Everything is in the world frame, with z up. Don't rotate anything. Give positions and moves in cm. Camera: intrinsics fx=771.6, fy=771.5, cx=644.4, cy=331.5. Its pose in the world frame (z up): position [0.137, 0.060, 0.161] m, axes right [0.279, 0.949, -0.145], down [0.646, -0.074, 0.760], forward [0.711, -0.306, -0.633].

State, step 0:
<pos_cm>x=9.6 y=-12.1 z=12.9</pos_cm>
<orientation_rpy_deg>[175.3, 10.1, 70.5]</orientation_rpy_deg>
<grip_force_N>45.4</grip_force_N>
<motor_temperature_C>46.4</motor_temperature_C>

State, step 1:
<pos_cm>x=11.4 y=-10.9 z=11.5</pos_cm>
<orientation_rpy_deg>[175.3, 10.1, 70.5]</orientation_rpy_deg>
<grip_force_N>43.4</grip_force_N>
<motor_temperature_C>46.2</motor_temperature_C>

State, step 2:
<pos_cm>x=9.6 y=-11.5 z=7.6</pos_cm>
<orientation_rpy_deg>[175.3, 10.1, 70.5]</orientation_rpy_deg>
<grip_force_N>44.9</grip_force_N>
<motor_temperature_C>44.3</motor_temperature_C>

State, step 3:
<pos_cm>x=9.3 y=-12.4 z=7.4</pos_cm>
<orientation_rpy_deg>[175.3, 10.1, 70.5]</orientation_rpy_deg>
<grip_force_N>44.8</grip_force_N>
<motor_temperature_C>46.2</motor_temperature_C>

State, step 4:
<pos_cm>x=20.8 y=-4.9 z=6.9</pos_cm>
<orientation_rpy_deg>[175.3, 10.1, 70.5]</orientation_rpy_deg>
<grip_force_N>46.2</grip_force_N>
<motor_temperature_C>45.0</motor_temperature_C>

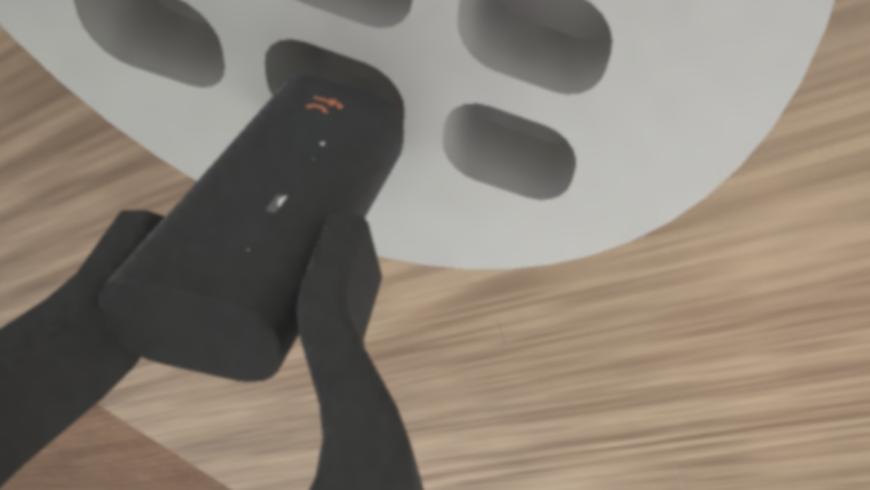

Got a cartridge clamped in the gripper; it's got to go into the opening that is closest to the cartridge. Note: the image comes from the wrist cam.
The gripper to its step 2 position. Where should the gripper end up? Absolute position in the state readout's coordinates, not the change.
x=9.6 y=-11.5 z=7.6
